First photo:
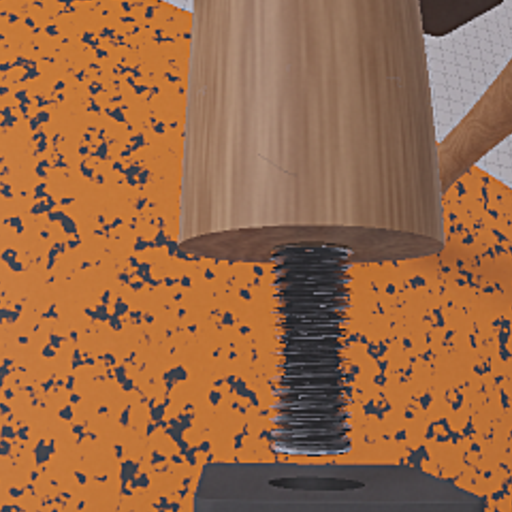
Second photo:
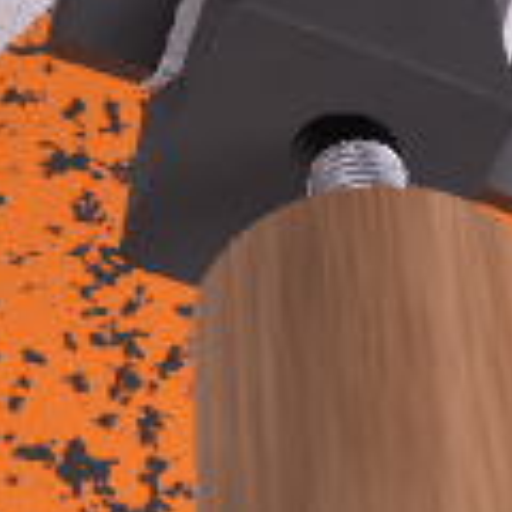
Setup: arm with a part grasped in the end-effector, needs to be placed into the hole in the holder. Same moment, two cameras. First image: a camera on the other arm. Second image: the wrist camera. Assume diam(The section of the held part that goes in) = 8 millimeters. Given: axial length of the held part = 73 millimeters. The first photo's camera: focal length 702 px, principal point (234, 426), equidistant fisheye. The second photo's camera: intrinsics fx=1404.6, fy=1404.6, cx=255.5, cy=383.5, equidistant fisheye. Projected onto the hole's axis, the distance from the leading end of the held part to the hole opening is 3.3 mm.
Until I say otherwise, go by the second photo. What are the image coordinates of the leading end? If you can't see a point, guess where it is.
(357, 179)
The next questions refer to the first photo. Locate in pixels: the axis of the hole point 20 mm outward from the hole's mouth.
(320, 276)
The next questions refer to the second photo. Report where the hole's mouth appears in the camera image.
(344, 160)
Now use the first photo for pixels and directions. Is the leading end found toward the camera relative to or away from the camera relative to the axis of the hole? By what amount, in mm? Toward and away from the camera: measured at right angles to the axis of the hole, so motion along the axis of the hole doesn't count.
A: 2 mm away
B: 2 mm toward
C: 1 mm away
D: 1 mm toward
D
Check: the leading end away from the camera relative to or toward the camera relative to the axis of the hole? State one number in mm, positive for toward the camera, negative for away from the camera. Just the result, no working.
1
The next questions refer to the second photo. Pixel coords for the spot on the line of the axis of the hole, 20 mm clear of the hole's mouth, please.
(348, 325)
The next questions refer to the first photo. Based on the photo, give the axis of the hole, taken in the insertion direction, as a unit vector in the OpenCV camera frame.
[-0.02, 1.00, 0.06]
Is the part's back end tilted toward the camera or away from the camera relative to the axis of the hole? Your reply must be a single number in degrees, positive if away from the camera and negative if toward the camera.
-3
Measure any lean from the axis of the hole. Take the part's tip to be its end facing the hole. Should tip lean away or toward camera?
toward
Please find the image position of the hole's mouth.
(316, 483)
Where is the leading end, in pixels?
(311, 450)
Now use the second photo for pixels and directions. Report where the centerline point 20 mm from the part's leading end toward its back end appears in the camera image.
(374, 344)
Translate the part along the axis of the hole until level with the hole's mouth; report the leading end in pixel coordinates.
(356, 155)
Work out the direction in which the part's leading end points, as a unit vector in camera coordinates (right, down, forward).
[0.00, -0.67, 0.74]
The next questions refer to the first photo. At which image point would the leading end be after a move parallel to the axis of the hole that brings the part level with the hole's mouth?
(310, 484)
